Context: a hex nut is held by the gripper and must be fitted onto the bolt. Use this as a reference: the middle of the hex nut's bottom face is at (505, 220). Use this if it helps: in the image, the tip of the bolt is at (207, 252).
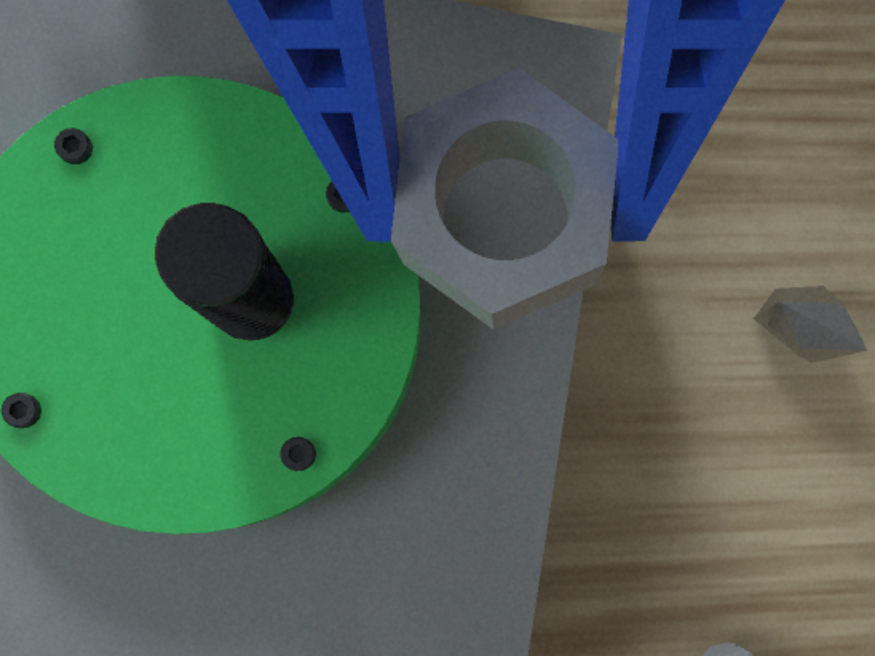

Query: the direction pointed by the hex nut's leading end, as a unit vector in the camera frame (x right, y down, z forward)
[0.00, 0.02, 1.00]
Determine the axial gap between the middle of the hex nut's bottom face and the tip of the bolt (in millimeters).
15
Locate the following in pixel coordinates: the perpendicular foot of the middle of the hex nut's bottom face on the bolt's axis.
(178, 221)
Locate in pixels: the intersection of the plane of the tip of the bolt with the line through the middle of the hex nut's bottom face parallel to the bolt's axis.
(496, 250)
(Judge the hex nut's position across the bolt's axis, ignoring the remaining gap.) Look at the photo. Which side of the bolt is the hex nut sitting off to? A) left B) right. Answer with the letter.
B
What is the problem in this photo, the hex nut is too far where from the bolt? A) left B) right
B
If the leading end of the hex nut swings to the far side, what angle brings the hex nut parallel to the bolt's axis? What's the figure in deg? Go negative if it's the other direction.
0
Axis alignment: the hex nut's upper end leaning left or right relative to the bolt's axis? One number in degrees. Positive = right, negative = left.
-6
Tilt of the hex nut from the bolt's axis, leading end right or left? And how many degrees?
6° right
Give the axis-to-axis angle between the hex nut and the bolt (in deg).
6
